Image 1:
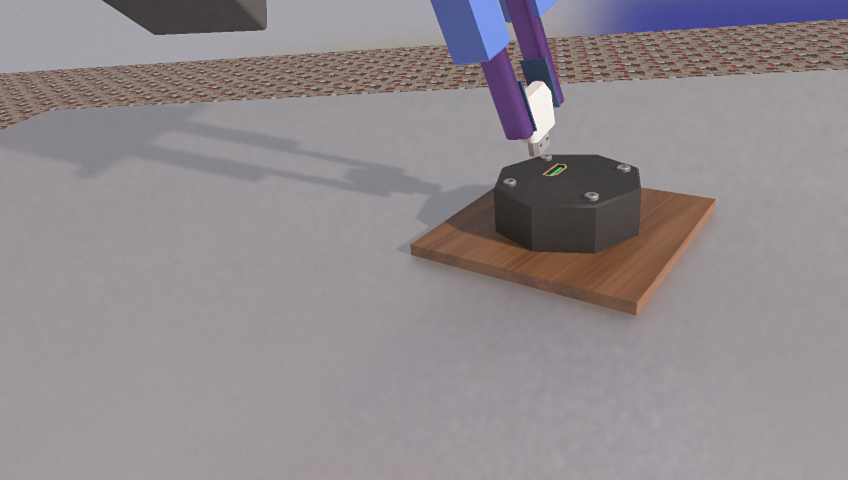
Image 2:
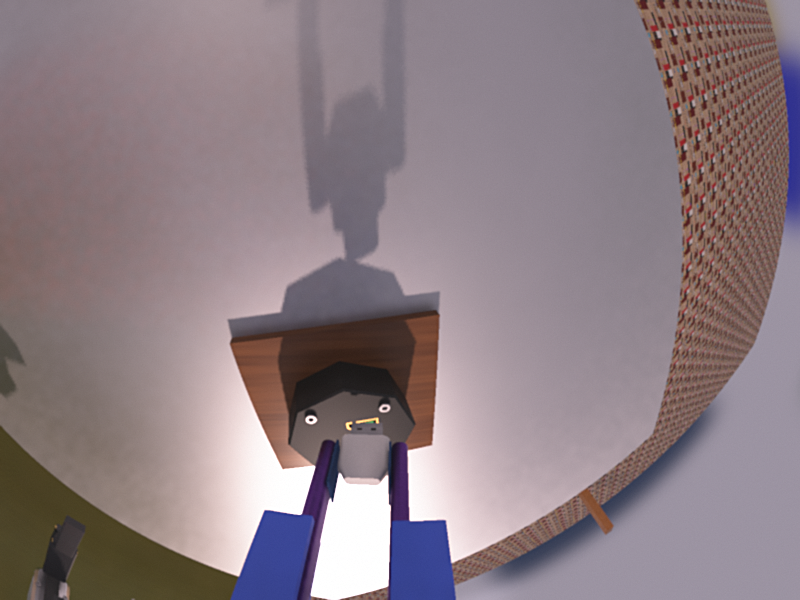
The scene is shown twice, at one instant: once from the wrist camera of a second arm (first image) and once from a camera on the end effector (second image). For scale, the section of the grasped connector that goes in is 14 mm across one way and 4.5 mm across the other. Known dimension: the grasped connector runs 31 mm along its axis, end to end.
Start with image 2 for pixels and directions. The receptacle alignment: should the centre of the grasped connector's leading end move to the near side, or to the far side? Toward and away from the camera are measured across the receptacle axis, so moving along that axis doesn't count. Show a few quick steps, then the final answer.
Image 2: tip at [367, 425], receptacle at [362, 424]
Image 1: tip at [540, 149], receptacle at [556, 169]
Let g be the gap along the axis, d the offset away from image 2's camera, and s the offset to the right in image 2
s ≈ 2.2 mm
In image 2 it looks 0.7 mm out along the axis: 0.75 g + 0.66 d - 0.01 s = 0.7
In image 1 it looks 9.9 mm out along the axis: 0.93 g - 0.14 d + 0.33 s = 9.9
Solving: g = 8.6 mm, d = -8.6 mm
So: Far side
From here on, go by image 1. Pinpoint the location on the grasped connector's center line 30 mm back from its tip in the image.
[532, 91]
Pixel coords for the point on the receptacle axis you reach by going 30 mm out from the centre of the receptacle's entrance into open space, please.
[556, 106]
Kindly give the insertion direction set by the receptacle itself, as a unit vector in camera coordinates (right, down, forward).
[0.09, 0.89, 0.44]
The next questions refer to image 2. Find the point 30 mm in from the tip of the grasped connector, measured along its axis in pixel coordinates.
[362, 479]
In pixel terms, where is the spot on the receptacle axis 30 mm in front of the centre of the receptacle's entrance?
[373, 473]
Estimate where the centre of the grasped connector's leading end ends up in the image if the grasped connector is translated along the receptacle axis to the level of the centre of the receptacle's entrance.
[364, 412]
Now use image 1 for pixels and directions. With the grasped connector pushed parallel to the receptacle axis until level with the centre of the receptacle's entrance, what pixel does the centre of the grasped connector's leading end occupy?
[541, 166]
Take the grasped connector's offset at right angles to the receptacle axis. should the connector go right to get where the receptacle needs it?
yes
